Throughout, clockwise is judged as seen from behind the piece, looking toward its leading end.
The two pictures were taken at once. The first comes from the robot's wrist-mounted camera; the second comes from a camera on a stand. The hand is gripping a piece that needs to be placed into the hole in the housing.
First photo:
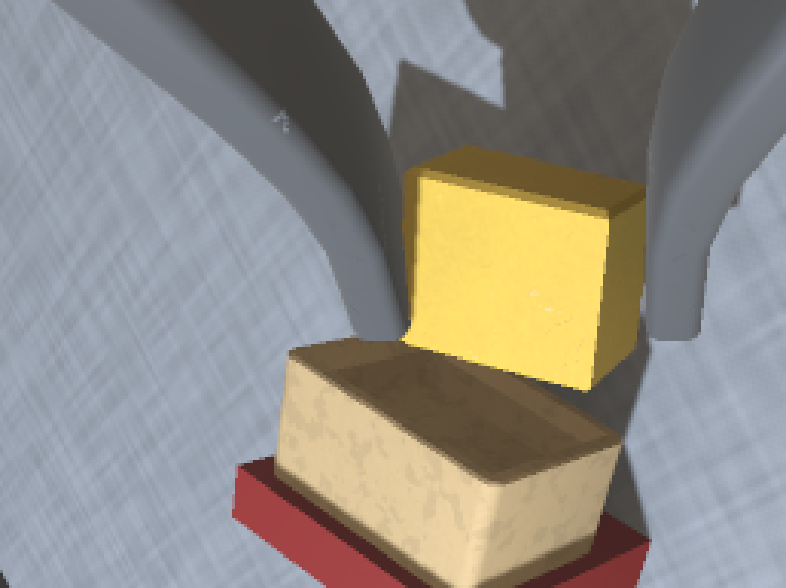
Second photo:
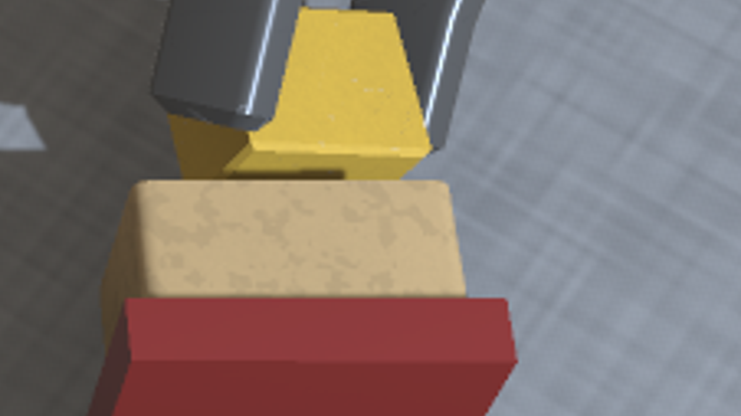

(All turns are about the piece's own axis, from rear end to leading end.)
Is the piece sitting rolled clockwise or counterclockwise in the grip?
Clockwise

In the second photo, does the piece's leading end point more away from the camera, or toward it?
Toward
